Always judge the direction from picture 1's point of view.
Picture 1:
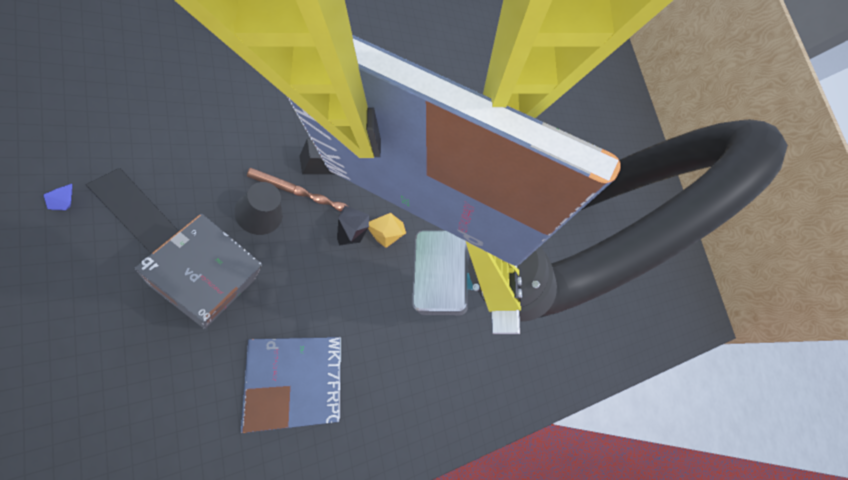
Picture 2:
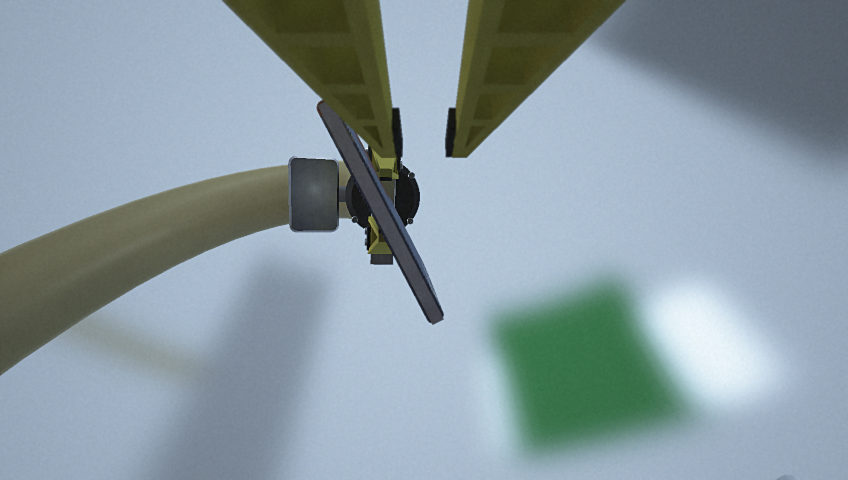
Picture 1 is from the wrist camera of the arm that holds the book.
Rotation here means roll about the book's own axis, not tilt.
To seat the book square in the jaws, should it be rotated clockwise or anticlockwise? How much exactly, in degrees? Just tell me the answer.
28.7° anticlockwise
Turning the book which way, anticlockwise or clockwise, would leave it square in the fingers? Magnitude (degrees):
28.7° anticlockwise
